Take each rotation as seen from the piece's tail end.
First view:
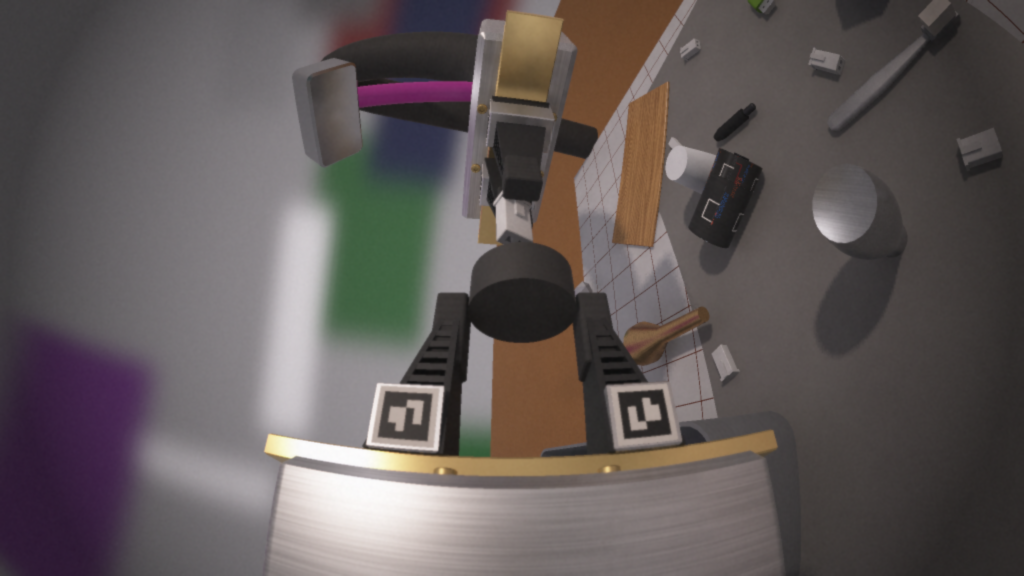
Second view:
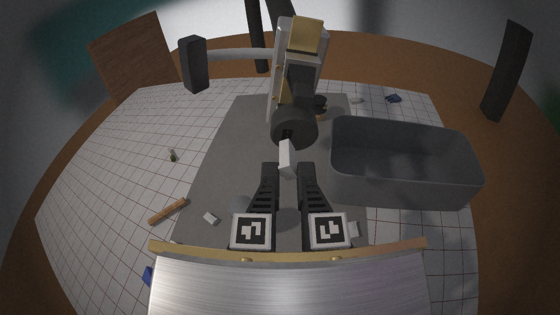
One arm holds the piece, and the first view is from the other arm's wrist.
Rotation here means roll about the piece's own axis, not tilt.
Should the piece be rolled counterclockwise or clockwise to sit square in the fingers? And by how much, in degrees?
24 degrees clockwise
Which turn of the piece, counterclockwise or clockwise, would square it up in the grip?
clockwise
